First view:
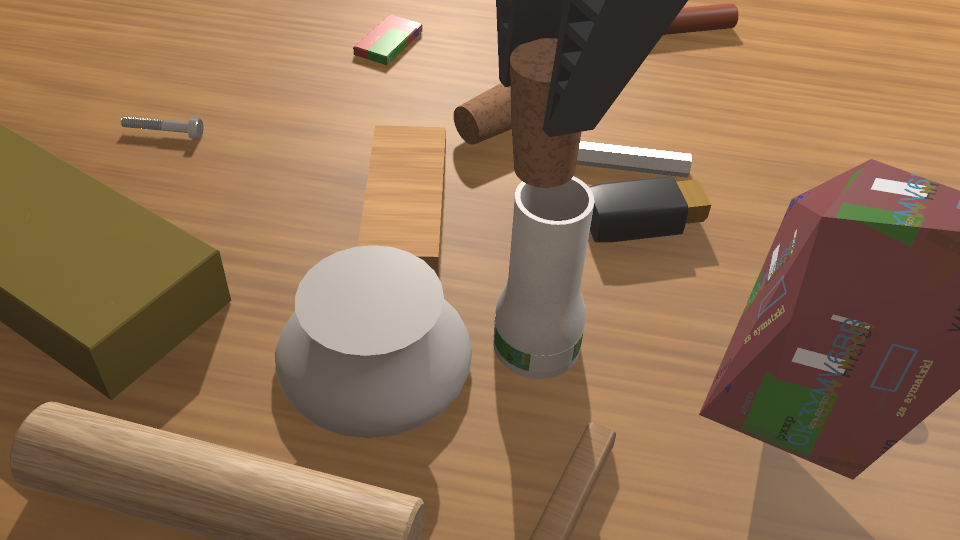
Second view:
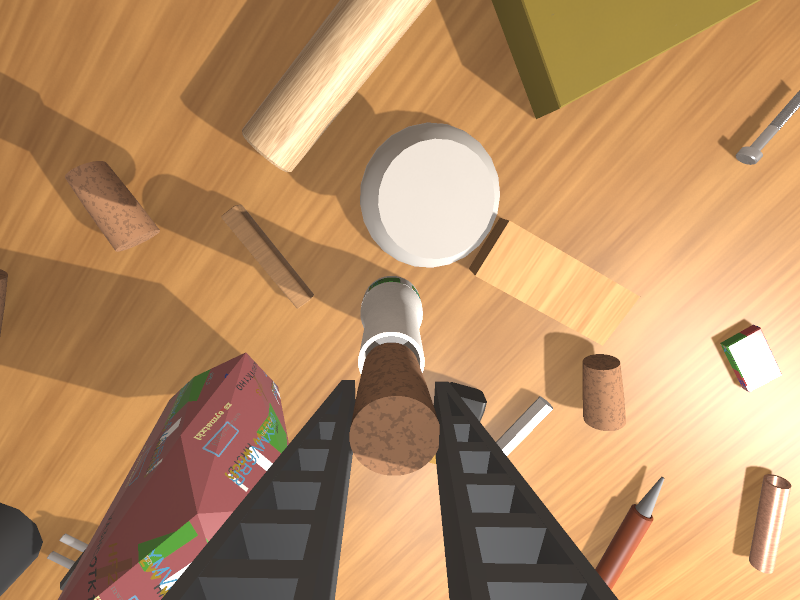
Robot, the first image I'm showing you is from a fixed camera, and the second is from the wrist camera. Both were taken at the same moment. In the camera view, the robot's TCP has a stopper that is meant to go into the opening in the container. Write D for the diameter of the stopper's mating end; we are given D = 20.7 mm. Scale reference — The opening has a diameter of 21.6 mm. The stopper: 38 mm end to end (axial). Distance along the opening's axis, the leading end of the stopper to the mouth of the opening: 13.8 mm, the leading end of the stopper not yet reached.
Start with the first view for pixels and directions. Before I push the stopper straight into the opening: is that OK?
No. Swing the stopper's rear end 2.5° right, pivoting on its tip. Shift the stopper 4 mm right and 3 mm away from the camera. Then push it straight in.
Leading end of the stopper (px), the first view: (544, 168)
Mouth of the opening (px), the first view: (554, 197)
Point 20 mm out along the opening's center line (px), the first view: (560, 146)
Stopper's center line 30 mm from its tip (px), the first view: (549, 83)
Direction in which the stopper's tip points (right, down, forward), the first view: [0.01, 0.70, 0.71]
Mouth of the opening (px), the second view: (391, 362)
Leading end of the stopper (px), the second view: (390, 367)
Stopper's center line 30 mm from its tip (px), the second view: (394, 419)
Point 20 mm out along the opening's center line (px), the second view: (391, 390)
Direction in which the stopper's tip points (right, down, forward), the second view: [-0.04, -0.26, 0.96]
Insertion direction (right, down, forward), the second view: [-0.01, -0.29, 0.96]
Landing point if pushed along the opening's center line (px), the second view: (391, 350)
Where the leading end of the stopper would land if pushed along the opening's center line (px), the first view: (541, 202)
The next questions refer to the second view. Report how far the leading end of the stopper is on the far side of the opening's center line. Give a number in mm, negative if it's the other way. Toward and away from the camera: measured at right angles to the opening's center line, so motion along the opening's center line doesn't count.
-5
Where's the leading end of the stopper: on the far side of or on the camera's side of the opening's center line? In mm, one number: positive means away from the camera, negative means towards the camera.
-5
